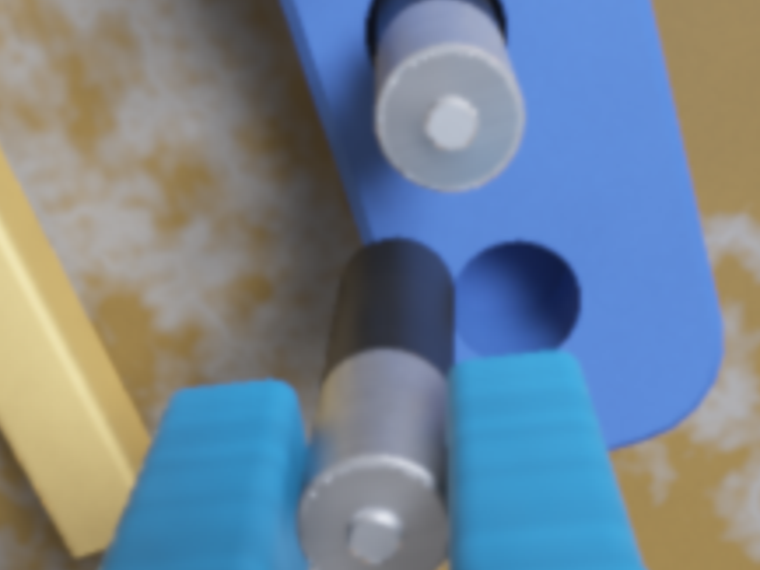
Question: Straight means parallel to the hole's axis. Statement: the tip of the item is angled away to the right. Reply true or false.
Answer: true
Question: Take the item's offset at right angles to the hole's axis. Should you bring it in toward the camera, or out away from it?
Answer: Out away from it
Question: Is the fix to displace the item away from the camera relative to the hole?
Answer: Yes
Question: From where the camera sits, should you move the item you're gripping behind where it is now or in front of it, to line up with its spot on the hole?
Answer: Behind
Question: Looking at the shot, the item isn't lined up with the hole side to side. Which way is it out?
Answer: Left
